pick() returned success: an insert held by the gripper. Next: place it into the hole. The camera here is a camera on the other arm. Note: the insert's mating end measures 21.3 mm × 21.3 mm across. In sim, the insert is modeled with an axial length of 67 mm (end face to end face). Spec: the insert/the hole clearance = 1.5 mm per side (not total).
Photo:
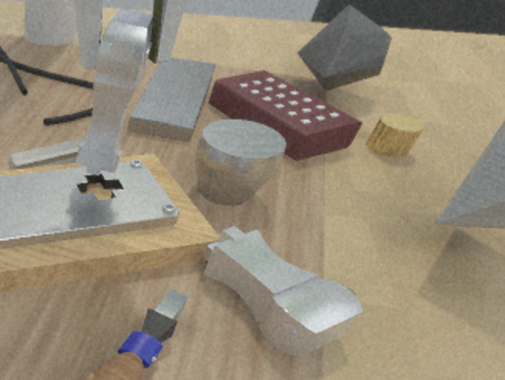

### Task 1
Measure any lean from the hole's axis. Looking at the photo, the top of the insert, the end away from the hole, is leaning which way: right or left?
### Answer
right
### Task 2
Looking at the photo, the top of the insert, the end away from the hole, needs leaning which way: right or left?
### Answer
left
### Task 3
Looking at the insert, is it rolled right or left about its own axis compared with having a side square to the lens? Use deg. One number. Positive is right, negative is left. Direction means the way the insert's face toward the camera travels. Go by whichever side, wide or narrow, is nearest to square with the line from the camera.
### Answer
-5
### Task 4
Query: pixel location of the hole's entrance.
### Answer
(100, 186)
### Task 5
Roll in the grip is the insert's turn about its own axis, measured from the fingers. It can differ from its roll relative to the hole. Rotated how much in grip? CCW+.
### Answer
-23°
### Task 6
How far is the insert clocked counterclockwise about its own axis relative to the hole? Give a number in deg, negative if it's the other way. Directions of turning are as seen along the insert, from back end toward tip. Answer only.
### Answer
-30
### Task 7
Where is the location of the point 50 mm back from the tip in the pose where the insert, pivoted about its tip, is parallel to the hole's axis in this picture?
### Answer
(110, 63)
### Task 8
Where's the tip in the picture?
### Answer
(96, 165)
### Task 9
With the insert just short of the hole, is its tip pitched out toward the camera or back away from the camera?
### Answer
Out toward the camera
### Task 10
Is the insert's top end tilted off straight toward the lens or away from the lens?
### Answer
Away from the lens, 5 degrees.
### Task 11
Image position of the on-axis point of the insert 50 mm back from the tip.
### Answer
(122, 61)
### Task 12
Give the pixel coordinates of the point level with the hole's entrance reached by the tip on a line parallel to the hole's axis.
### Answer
(93, 186)
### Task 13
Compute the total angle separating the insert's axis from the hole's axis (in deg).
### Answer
7°
